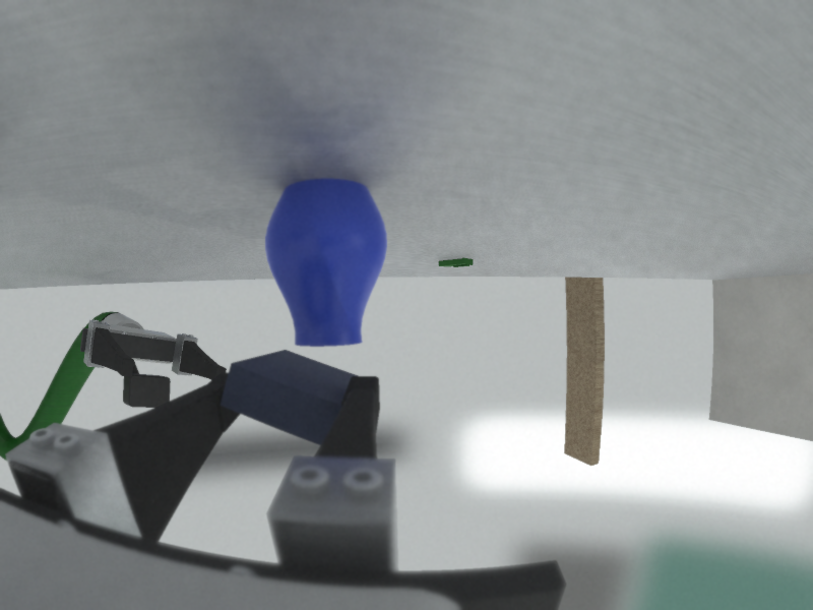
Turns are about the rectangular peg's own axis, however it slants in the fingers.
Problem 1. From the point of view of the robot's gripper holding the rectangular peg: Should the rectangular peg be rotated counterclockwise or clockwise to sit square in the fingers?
Counterclockwise

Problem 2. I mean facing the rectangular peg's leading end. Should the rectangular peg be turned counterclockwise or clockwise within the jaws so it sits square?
Clockwise

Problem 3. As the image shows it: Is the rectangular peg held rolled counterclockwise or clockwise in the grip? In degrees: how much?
Clockwise, 19 degrees

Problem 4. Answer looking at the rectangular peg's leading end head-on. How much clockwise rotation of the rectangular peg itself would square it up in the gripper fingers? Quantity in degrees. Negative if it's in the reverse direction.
+19
